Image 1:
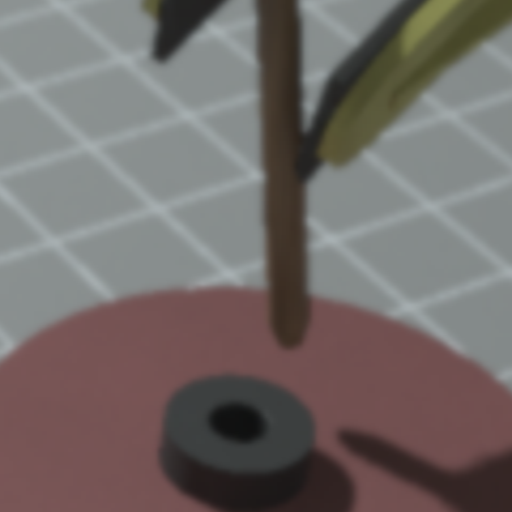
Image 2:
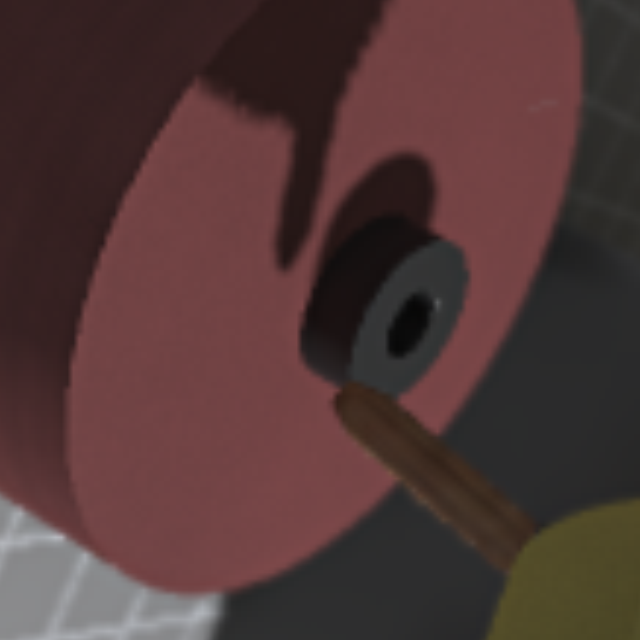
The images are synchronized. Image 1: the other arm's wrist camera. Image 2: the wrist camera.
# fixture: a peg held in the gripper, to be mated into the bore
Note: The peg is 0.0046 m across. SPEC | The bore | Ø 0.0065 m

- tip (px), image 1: (289, 343)
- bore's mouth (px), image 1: (239, 422)
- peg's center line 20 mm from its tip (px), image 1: (284, 175)
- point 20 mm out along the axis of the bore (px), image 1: (261, 268)
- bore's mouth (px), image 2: (411, 324)
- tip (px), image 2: (344, 394)
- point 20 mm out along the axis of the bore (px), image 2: (601, 430)
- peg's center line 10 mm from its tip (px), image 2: (433, 472)
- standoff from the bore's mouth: 2.6 mm
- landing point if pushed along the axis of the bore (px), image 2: (318, 379)
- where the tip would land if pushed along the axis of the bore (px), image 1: (287, 362)

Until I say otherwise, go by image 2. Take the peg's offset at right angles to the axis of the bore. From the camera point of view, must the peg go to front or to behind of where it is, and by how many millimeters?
To behind, 9.0 mm

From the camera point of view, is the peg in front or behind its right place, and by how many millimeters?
In front, 9.0 mm

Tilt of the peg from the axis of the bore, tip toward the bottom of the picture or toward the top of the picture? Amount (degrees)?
11° up

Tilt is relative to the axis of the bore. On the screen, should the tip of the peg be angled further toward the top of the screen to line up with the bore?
No

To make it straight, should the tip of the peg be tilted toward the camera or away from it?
The tip should be tilted 5° away from the camera.

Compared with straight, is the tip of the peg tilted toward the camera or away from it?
The tip is tilted 5° toward the camera.

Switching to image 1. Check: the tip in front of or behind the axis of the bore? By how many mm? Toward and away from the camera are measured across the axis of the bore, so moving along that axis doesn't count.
11.3 mm behind

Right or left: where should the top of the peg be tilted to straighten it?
right

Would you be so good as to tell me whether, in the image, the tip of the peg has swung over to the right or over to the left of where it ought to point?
It has swung 9° over to the right.
